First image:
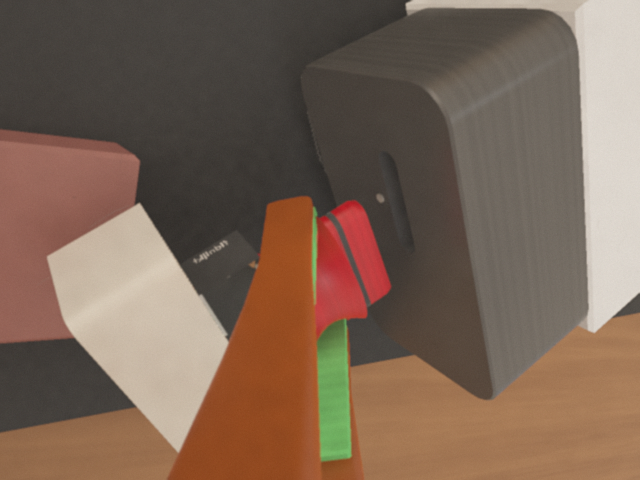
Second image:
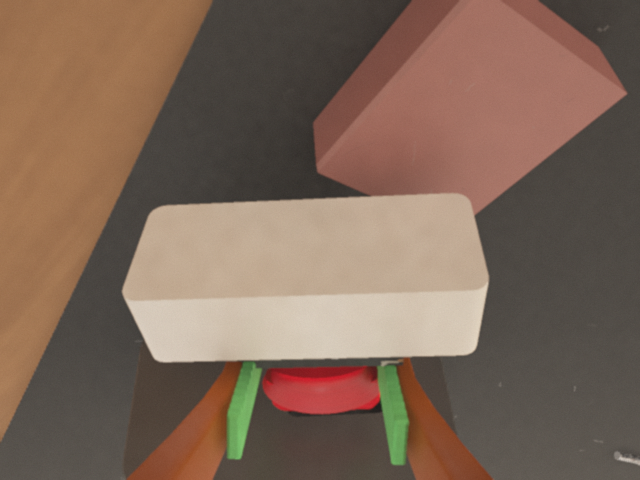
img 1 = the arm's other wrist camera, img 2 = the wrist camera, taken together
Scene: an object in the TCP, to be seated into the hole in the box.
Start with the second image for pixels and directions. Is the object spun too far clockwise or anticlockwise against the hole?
clockwise
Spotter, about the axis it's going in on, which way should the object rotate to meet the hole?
Counterclockwise
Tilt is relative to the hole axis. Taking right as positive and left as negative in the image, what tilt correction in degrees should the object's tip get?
-6°
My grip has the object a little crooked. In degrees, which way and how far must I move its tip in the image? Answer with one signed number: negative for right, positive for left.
6°
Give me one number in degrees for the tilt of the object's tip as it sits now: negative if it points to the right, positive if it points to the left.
-6°
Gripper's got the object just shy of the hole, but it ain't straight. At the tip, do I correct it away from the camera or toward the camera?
Away
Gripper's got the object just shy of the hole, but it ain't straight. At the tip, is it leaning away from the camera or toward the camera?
Toward
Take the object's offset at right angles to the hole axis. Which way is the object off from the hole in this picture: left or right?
left
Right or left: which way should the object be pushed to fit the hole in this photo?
It should be pushed to the right.
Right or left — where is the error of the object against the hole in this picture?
Left
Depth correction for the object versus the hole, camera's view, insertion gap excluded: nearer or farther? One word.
farther
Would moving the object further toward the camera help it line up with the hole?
No
